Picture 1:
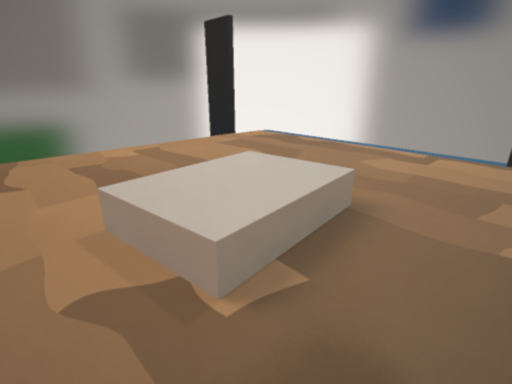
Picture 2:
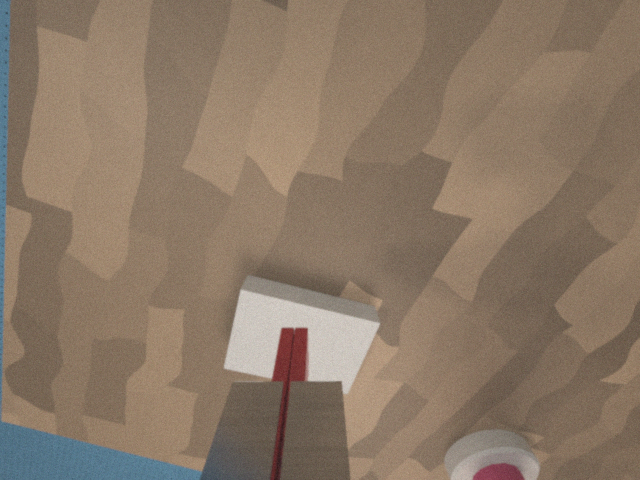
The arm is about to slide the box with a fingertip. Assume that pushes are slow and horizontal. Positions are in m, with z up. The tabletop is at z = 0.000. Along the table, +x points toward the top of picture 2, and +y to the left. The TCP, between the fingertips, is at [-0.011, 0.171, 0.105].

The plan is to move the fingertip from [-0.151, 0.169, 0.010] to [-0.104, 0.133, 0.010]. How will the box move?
It slides, and turns counterclockwise by about 35° (seen from above).
